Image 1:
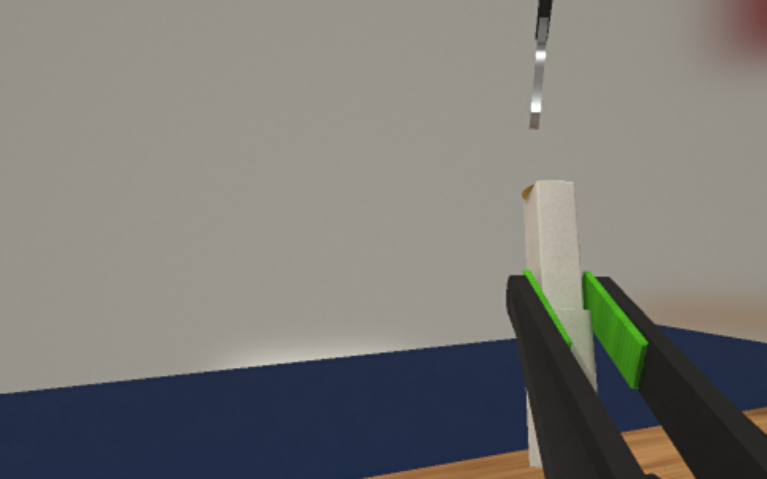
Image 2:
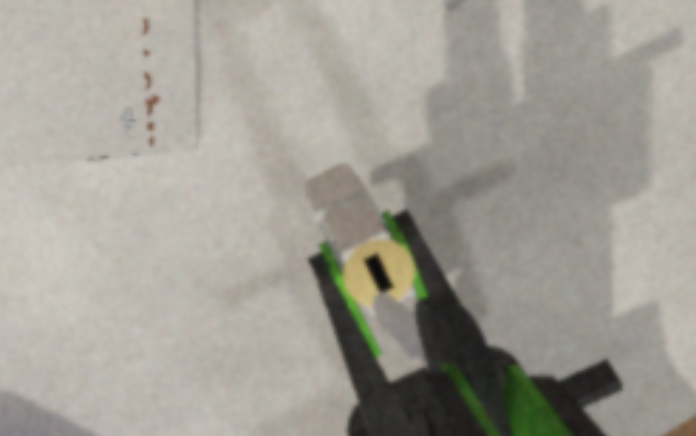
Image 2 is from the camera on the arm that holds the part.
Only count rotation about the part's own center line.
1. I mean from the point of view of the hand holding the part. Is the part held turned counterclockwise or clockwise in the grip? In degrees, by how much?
counterclockwise, 20°
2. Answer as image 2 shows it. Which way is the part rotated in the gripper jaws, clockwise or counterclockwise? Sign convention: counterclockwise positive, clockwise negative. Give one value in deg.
20
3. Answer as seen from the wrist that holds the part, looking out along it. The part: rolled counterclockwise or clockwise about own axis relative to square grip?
counterclockwise
